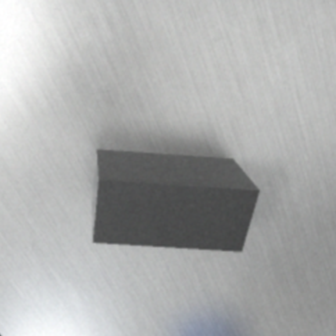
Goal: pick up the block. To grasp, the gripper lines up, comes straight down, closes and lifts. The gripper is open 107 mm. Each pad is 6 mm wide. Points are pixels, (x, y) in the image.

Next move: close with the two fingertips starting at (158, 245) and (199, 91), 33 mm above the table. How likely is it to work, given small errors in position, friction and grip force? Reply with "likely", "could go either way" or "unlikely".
likely
